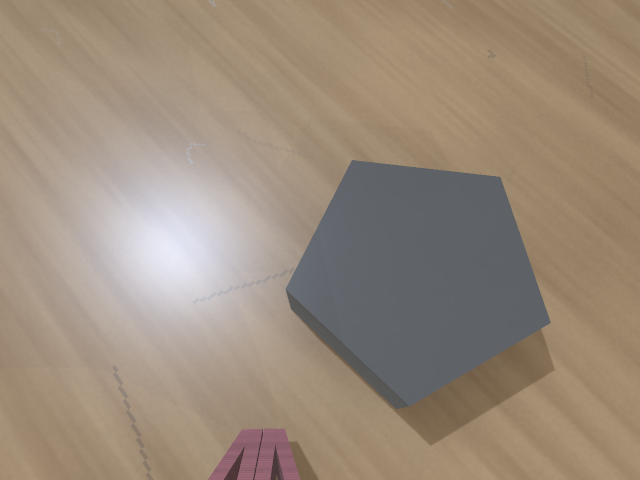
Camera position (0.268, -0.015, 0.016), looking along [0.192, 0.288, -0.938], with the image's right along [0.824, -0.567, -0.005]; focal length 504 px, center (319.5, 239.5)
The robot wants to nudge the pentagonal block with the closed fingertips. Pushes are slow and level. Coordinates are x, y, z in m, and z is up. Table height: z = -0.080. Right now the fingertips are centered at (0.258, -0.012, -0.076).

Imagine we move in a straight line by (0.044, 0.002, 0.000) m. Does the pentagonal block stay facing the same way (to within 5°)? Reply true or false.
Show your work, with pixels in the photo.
The push goes from (264, 441) to (453, 288).
In the photo, it goes mostly right.
The center of mass is at (411, 277). Projected to the push's height, it's at (408, 282).
The push's line passes below the center of mass.
Pushing right, below the center of mass, turns it counterclockwise.
Answer: false
